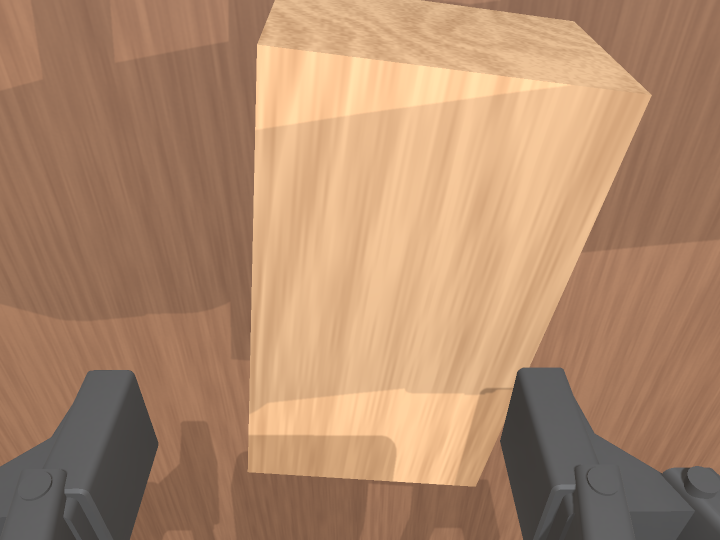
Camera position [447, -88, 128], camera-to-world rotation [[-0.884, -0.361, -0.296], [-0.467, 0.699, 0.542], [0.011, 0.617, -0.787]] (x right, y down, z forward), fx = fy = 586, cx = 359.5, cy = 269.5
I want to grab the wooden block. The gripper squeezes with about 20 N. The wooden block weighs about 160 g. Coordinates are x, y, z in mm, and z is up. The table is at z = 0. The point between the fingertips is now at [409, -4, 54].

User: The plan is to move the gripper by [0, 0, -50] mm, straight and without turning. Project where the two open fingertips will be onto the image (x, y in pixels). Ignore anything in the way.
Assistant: [200, 256] and [467, 255]

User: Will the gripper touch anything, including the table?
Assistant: Yes.

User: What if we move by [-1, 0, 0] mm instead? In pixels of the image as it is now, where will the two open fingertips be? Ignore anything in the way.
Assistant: [152, 410] and [511, 408]

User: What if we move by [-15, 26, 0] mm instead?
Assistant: [181, 493] and [490, 490]

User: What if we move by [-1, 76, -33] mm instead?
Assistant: [114, 463] and [340, 462]

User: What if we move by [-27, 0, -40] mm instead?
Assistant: [292, 315] and [558, 313]

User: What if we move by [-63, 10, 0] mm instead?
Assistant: [402, 511] and [697, 508]

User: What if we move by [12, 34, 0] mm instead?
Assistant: [51, 480] and [371, 477]

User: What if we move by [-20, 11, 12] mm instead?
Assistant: [217, 521] and [569, 518]
